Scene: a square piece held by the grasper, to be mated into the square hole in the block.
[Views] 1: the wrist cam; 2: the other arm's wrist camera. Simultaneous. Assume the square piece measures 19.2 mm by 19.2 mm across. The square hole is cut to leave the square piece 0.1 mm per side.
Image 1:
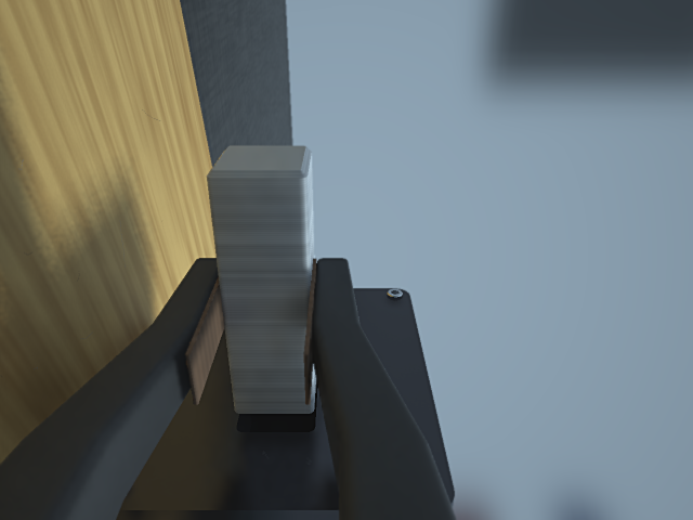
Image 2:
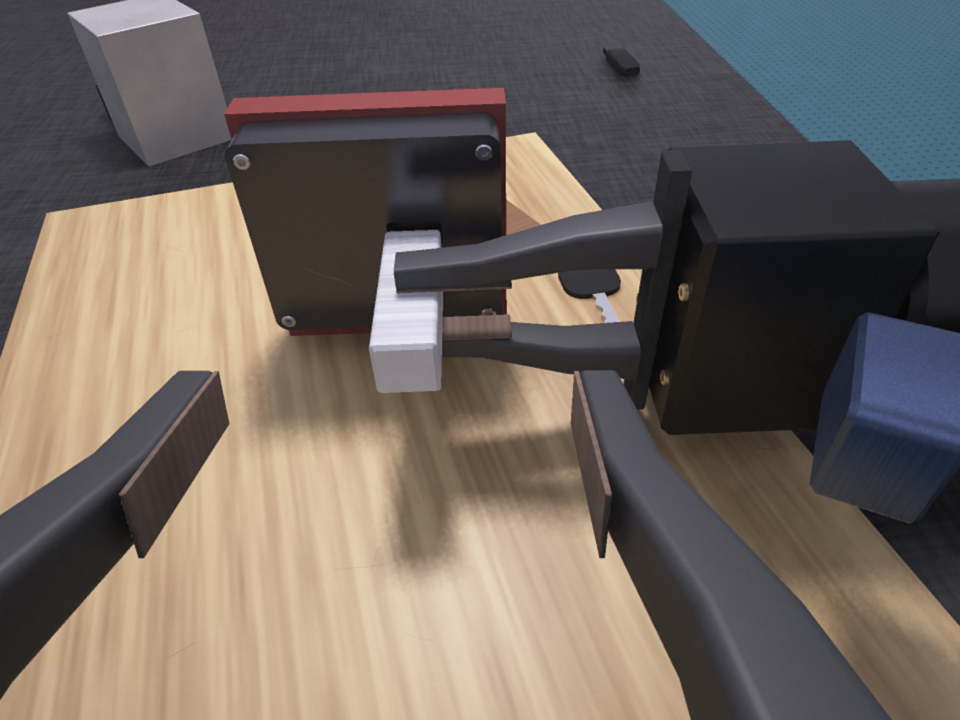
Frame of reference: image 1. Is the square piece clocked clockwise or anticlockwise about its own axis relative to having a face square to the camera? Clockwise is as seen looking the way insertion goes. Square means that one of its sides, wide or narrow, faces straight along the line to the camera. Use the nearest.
clockwise
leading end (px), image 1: (278, 390)
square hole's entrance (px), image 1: (279, 403)
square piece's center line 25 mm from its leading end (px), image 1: (272, 307)
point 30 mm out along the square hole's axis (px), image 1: (272, 306)
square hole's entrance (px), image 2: (415, 245)
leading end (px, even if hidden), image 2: (415, 252)
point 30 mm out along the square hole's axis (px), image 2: (411, 296)
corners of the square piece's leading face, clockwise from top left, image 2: (388, 232), (437, 231), (440, 270), (394, 272)
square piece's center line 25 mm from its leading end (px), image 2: (411, 295)
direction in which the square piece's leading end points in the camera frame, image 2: [-0.03, -0.69, 0.73]
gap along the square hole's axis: 4.6 mm
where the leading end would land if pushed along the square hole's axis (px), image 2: (415, 245)
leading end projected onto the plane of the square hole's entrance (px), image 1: (279, 403)
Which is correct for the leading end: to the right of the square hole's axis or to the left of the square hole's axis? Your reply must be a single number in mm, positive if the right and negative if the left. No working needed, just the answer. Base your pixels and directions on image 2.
-0.1
